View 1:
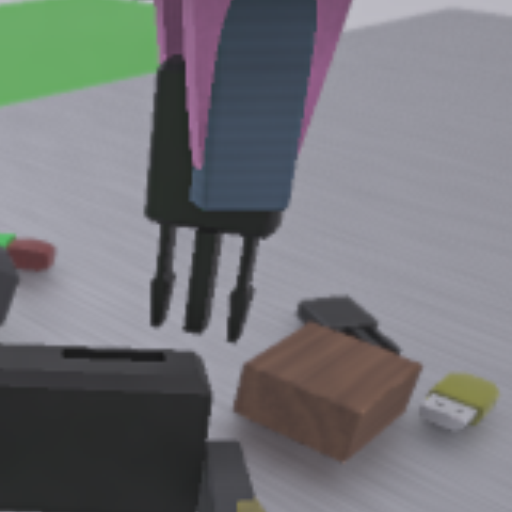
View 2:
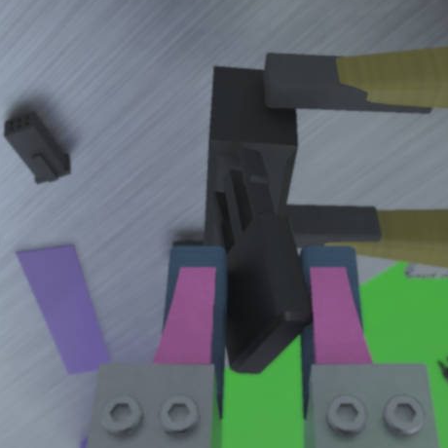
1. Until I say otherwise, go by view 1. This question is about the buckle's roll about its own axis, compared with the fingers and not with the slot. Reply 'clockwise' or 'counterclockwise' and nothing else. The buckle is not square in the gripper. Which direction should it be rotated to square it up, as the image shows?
counterclockwise

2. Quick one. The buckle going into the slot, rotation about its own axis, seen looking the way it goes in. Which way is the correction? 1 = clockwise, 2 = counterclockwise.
2

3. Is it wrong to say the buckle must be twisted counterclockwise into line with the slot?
No

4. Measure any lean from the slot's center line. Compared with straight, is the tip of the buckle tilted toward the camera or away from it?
The tip is tilted 10° away from the camera.

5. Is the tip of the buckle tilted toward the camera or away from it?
away

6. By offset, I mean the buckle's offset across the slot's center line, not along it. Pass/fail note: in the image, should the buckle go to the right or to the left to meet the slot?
To the left

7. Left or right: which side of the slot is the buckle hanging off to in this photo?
right

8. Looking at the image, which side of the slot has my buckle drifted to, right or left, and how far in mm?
Right, 13.9 mm
